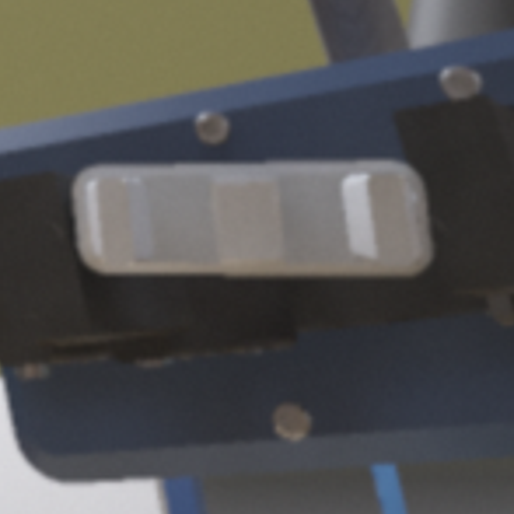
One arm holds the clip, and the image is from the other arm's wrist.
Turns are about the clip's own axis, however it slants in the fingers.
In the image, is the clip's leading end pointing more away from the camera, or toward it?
Toward
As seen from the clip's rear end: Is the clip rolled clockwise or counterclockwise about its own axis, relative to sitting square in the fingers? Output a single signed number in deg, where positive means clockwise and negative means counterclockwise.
-8.7
